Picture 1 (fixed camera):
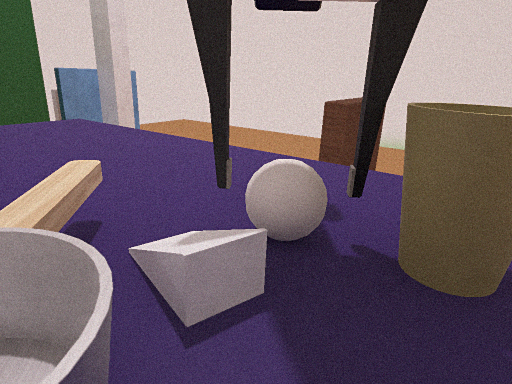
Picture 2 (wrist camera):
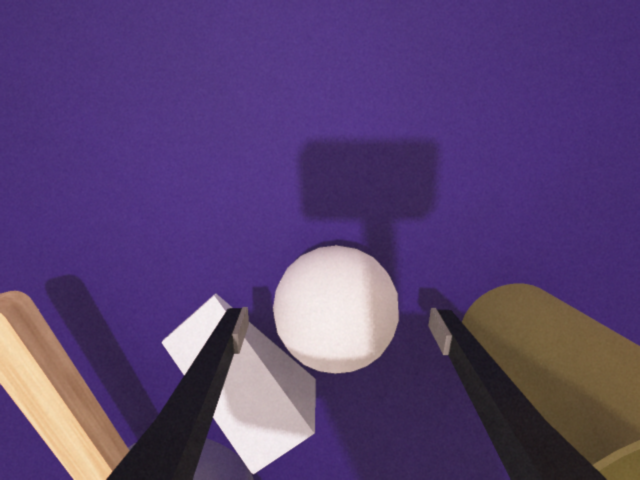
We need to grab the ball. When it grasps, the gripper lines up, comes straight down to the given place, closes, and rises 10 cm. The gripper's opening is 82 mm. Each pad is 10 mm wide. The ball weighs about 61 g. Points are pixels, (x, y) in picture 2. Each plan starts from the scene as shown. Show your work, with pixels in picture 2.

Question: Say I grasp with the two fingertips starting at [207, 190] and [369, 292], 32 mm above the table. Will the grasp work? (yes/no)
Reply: Way in: a finger hits the ball at [371, 327].
Answer: no

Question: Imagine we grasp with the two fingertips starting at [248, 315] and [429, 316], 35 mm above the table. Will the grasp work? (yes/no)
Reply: Way in: clear.
The fingers overlap it by 22 mm from their tips.
Width at the pads: 55 mm
Once gripped, the pads press on it about 10° from head-on.
Weight: about 61 g
Center of mass: [335, 307], 1 mm horizontally from the middle of where it's gripped
The pads can hold that.
Answer: yes
